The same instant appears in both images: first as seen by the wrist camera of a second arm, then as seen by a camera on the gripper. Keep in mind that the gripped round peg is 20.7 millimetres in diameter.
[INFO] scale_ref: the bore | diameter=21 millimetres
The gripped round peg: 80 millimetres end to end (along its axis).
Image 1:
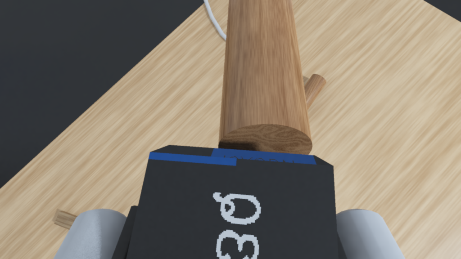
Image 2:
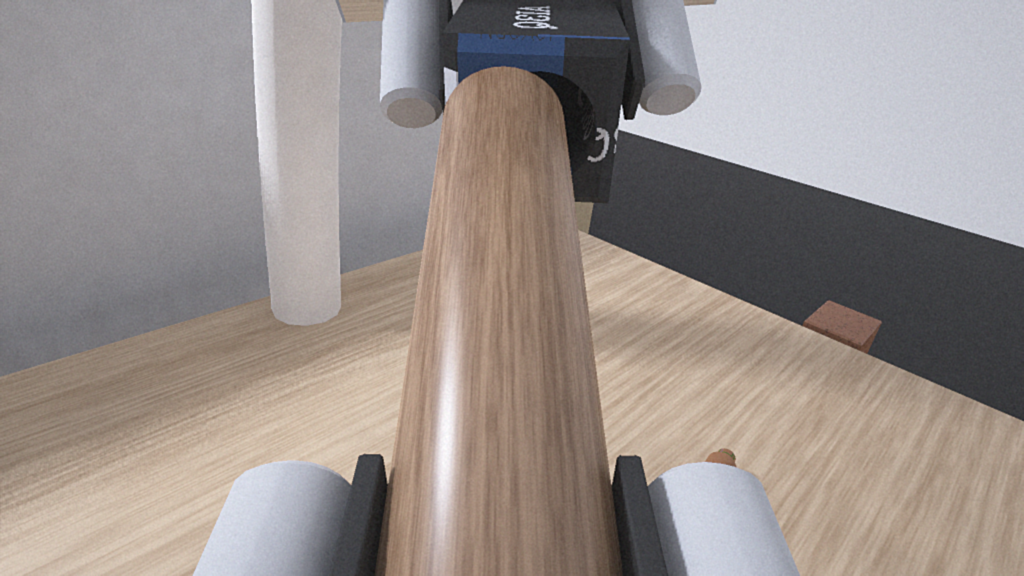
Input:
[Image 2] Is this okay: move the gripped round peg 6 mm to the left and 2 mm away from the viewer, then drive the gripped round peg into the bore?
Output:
No. That move goes the wrong way. Tilt the gripped round peg's tail end 4° to the left and 9° toward the viewer, pivoting on its leading end. Move the gripped round peg 6 mm to the right and 2 mm away from the viewer. Then slide it straight in.
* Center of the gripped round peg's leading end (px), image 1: (264, 149)
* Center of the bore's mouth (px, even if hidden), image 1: (236, 167)
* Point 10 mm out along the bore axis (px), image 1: (240, 127)
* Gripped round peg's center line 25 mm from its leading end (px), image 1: (261, 68)
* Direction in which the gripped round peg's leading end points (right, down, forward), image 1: [-0.04, 0.84, -0.53]
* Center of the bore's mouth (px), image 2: (538, 131)
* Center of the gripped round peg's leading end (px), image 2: (503, 124)
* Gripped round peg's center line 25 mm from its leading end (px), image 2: (502, 216)
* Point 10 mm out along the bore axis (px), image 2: (536, 153)
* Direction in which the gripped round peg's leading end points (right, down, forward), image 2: [-0.01, -0.71, 0.70]
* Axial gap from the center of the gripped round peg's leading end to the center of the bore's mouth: 4 mm
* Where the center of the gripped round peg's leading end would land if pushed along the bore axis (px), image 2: (505, 116)
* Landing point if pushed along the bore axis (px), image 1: (263, 167)
